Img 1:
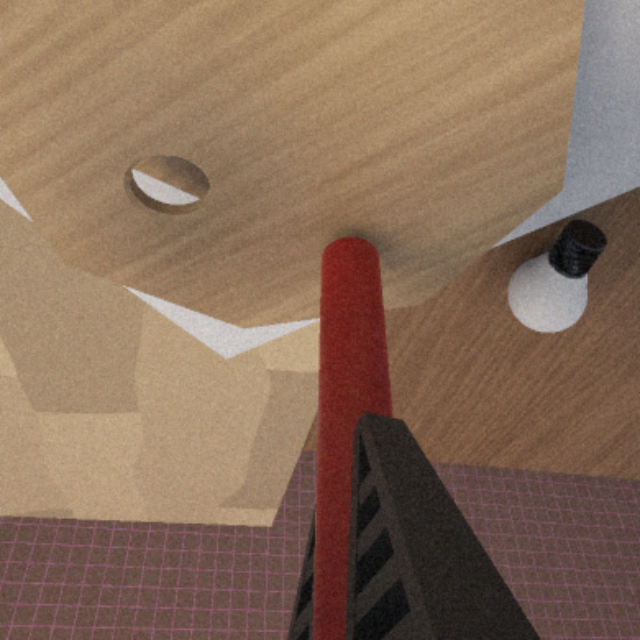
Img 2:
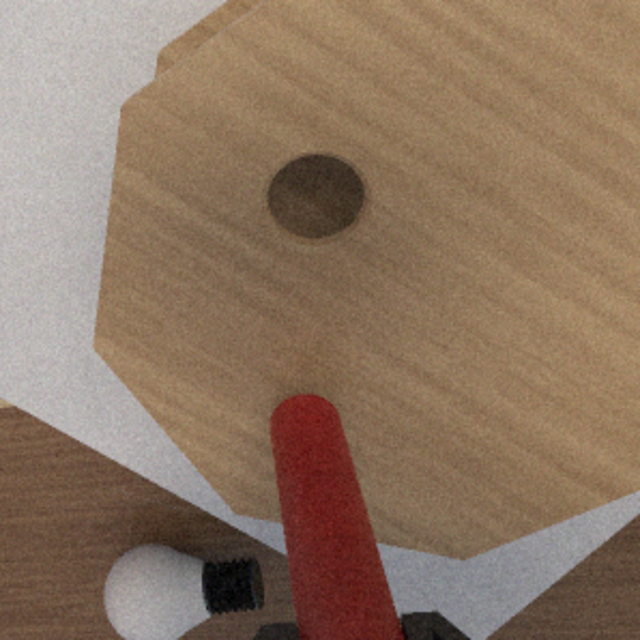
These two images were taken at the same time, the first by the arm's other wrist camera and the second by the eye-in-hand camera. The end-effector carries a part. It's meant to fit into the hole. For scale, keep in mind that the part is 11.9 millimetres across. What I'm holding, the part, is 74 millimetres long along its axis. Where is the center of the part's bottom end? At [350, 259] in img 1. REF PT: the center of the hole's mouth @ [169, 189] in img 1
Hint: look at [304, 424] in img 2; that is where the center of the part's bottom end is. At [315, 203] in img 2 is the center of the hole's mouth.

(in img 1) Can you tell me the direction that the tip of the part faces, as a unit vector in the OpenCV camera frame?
[-0.01, -0.63, 0.78]

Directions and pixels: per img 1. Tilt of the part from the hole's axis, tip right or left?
right

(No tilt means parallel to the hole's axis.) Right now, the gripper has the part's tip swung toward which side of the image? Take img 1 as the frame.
Right

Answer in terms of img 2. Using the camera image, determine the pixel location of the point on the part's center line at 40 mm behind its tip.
[342, 602]

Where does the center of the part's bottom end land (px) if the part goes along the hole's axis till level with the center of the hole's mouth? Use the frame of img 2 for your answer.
[304, 409]

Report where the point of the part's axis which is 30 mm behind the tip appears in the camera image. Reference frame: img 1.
[354, 374]

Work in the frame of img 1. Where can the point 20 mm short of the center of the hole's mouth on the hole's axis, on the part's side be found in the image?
[152, 268]

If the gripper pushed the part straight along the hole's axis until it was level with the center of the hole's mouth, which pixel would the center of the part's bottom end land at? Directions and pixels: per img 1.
[349, 244]

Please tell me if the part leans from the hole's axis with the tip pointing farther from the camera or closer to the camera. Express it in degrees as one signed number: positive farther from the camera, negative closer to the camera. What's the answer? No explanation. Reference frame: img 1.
7.2

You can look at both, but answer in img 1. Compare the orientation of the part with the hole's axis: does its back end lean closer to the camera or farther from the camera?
closer

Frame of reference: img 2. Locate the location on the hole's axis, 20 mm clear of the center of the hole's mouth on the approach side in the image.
[319, 261]

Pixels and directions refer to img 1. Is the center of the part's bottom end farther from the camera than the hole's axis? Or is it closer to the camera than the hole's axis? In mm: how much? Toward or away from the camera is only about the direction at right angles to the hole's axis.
farther, 12.0 mm

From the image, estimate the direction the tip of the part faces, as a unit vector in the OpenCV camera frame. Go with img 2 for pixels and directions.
[0.02, -0.36, 0.93]

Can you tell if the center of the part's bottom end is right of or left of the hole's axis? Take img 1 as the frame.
right

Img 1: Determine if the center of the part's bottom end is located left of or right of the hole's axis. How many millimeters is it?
right, 35.9 mm

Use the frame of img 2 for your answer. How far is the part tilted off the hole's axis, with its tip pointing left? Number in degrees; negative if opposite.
6.2

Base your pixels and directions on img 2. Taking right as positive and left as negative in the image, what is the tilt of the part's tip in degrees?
-6.2°

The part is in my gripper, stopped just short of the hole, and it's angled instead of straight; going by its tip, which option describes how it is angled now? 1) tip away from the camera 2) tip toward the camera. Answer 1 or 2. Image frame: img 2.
1
